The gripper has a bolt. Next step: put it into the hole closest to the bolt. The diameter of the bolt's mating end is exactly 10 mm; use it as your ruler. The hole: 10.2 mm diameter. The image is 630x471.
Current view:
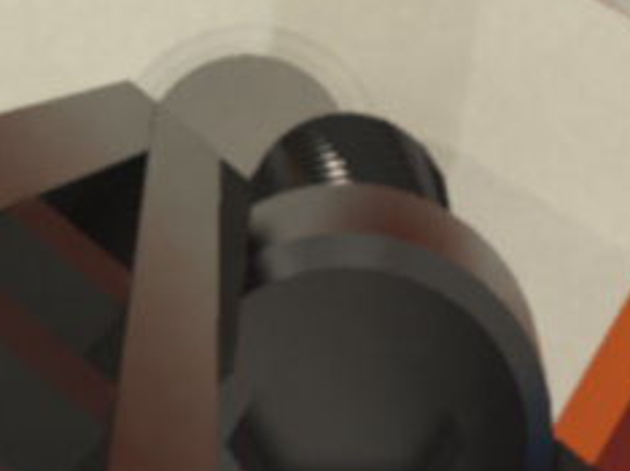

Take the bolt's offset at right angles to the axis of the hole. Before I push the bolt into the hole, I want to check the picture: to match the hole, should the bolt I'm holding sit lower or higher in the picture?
higher
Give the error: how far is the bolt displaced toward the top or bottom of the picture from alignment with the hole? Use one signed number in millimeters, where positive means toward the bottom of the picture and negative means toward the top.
+2 mm
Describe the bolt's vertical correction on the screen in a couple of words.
Move it up
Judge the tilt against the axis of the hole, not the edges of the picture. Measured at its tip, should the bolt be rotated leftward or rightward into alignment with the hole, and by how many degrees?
Leftward, 4°
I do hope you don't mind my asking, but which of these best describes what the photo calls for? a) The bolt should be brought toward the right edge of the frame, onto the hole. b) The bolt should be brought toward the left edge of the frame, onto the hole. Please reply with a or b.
b
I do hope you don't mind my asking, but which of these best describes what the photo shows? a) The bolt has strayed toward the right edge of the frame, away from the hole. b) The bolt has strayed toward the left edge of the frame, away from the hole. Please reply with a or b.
a
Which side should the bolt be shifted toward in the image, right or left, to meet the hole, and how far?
Left, 5 mm
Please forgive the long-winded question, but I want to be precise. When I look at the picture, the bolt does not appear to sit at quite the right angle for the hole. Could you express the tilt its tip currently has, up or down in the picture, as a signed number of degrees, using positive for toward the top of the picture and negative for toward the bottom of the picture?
+2°
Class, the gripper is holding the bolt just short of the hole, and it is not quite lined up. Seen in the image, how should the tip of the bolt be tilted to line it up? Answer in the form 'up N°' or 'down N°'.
down 2°
